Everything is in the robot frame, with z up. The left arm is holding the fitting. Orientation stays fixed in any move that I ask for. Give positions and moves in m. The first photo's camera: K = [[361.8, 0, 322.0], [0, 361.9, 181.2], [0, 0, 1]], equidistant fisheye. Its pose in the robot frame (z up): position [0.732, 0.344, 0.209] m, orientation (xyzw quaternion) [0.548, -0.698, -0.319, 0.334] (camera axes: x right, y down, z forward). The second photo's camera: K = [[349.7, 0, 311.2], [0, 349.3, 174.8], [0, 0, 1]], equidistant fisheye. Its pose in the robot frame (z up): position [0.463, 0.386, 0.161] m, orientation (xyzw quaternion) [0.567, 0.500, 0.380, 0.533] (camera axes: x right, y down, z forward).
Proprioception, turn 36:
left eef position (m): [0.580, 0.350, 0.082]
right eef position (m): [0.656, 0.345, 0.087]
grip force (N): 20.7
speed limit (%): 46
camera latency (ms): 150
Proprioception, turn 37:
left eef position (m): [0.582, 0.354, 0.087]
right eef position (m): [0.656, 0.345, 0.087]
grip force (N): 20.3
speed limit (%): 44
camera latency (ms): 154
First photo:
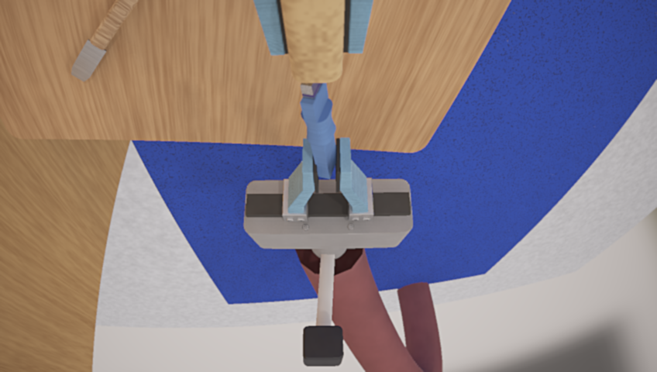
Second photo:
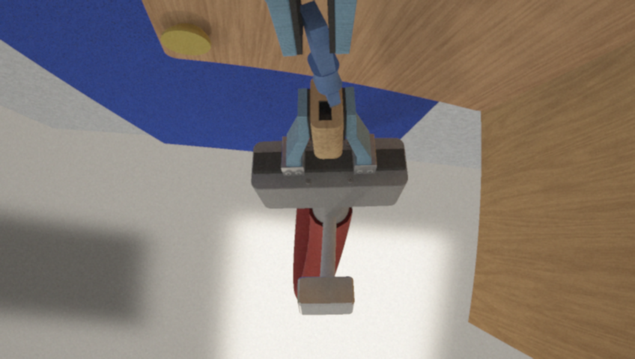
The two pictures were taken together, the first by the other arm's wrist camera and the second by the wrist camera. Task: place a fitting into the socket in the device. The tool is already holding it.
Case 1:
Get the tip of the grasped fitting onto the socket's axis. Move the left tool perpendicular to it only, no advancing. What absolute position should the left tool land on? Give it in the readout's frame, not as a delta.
[0.581, 0.350, 0.088]

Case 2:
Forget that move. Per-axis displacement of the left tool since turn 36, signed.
[0.002, 0.004, 0.005]

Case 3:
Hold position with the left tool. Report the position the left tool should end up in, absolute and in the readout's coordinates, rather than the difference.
[0.582, 0.354, 0.087]
